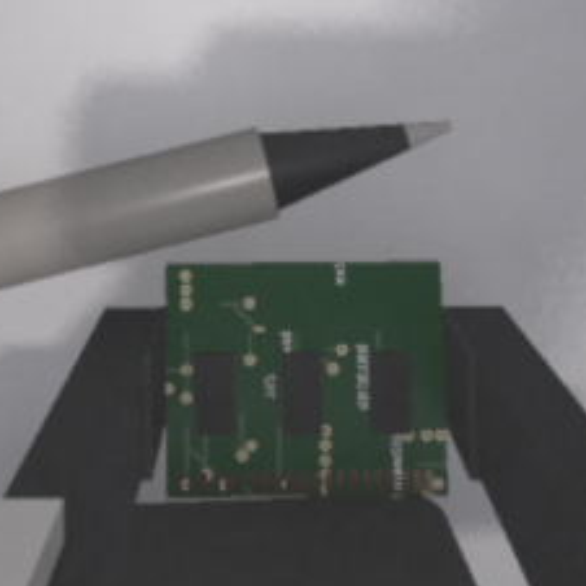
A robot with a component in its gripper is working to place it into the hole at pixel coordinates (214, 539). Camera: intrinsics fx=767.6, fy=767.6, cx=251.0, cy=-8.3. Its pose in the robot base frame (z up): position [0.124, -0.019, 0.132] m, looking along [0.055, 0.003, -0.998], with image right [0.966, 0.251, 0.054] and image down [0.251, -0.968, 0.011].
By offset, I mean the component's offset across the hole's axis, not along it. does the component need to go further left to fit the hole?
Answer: yes
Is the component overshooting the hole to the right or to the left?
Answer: right
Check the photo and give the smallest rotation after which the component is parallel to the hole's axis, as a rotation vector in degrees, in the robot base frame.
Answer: [5, 1, -1]
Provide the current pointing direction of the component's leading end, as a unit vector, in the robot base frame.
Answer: [0.26, -0.96, 0.10]
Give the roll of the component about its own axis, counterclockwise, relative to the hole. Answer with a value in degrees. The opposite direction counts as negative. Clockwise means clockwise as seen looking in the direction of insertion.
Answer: -4
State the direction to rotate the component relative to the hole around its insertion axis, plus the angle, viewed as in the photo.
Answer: counterclockwise, 4°
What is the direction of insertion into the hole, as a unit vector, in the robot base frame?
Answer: [0.25, -0.97, 0.00]
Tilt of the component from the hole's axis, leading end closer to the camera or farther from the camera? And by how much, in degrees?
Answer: closer, 5°
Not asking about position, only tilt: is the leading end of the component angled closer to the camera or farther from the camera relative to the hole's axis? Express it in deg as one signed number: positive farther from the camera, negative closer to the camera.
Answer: -5
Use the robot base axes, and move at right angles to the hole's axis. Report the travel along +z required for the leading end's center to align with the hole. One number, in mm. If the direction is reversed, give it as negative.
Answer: 4.5
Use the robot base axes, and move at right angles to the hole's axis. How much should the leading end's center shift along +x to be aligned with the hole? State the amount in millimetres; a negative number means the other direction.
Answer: -14.3
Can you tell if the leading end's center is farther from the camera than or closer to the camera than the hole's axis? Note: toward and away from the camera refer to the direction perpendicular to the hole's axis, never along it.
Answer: farther
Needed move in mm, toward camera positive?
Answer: 5.4 mm
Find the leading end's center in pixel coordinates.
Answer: (306, 494)
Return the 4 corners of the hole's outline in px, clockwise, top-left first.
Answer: (64, 538), (361, 526), (365, 540), (60, 552)
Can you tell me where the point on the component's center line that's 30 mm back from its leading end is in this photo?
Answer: (303, 301)
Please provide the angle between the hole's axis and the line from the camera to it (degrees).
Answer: 54°
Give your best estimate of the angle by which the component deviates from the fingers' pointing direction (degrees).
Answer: 94°
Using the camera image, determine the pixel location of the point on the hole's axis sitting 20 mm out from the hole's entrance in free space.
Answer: (214, 409)
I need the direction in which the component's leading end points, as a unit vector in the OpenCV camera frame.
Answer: [0.01, 1.00, -0.08]
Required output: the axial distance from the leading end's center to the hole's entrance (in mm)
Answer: 3.4 mm
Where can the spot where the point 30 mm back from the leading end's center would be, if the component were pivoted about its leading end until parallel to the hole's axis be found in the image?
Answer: (306, 308)
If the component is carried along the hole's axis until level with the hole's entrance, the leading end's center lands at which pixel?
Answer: (306, 515)
